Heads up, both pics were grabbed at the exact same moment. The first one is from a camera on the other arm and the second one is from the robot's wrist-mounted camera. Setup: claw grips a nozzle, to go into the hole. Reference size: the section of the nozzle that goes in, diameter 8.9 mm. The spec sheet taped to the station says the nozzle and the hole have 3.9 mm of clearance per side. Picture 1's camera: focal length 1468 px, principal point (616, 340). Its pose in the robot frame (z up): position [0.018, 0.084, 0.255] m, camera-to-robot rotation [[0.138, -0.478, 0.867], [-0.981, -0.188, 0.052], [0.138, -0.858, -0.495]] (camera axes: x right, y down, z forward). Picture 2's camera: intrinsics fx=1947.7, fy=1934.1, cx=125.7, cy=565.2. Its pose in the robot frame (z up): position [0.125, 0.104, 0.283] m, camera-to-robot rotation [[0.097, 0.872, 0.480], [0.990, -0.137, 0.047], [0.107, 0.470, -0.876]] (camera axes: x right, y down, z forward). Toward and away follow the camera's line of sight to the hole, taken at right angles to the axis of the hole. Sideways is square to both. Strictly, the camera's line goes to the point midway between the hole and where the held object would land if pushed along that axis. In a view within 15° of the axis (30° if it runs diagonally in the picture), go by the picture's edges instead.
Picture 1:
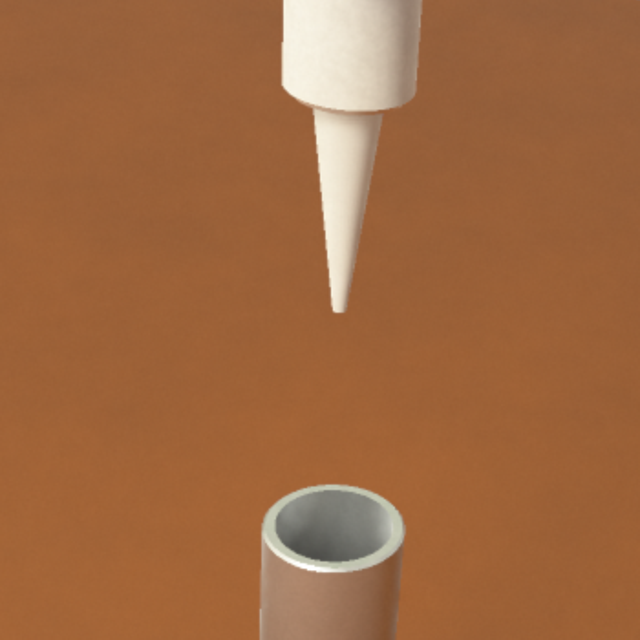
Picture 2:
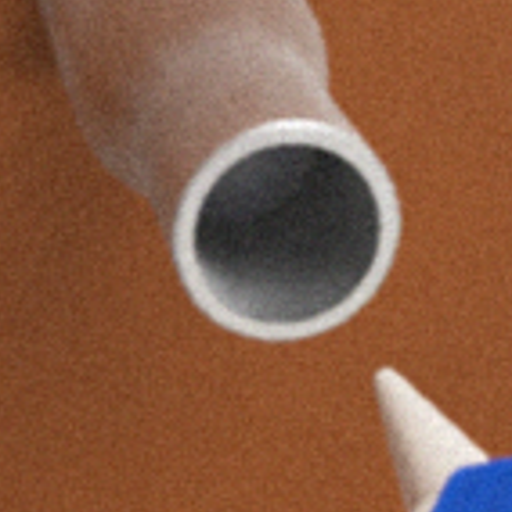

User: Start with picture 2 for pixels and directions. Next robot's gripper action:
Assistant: It's lined up and straight, so push it straight in.

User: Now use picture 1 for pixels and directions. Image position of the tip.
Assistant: (339, 309)

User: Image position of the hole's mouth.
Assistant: (334, 524)

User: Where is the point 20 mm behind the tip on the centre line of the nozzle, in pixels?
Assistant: (345, 169)

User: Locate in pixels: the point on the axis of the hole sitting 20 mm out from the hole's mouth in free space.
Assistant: (340, 408)

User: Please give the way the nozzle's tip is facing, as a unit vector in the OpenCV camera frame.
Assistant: [-0.13, 0.86, 0.50]

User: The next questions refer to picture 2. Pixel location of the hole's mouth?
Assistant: (287, 235)

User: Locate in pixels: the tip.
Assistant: (385, 381)

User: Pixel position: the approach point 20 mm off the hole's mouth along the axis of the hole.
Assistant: (333, 316)

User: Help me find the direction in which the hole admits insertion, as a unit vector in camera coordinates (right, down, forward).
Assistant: [-0.11, -0.47, 0.88]

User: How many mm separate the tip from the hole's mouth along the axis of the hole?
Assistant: 36 mm

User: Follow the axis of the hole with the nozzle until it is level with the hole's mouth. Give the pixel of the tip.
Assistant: (292, 221)

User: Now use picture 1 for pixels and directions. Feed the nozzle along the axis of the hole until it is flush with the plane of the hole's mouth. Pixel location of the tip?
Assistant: (328, 529)

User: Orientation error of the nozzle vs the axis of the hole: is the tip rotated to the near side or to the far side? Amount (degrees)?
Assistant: 0.2° to the far side

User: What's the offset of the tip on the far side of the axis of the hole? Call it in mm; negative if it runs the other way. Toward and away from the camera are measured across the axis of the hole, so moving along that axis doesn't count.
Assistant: -1

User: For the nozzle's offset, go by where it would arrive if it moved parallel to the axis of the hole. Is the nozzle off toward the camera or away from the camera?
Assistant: toward the camera
